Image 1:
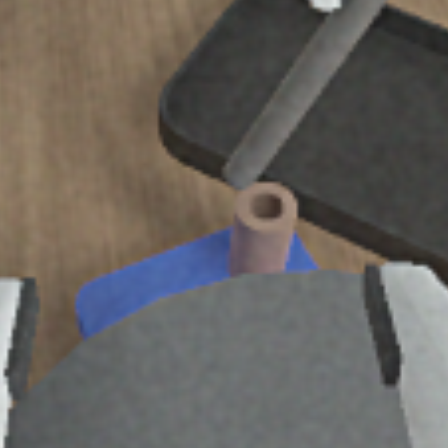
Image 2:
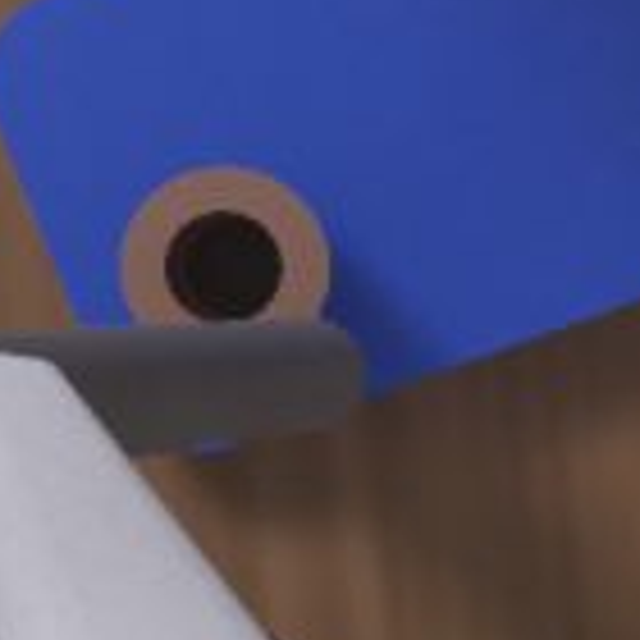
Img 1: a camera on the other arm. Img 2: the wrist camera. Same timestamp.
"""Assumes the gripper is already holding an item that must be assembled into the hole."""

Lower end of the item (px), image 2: (310, 373)
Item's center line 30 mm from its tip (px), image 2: (159, 388)
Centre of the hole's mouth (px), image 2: (223, 267)
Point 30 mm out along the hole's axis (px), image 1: (278, 139)

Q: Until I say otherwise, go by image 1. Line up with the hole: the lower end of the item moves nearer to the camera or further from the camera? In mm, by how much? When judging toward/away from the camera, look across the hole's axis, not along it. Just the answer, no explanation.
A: Nearer, 7.2 mm

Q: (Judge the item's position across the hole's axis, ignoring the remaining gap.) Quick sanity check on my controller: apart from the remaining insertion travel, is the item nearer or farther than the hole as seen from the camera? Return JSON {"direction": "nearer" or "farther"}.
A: {"direction": "farther"}
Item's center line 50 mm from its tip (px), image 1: (319, 60)

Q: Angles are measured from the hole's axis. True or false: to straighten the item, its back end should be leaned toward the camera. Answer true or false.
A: true

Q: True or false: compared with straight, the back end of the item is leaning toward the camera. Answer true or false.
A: false
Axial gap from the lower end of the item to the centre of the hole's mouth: 2.9 mm
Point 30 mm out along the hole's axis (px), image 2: (201, 266)
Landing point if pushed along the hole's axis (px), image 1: (237, 182)
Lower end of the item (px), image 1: (238, 176)
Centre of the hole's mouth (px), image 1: (266, 206)
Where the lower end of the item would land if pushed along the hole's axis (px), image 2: (311, 371)

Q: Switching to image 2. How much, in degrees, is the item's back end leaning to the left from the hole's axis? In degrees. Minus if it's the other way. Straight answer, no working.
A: 21

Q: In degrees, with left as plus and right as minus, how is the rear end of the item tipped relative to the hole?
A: +21°
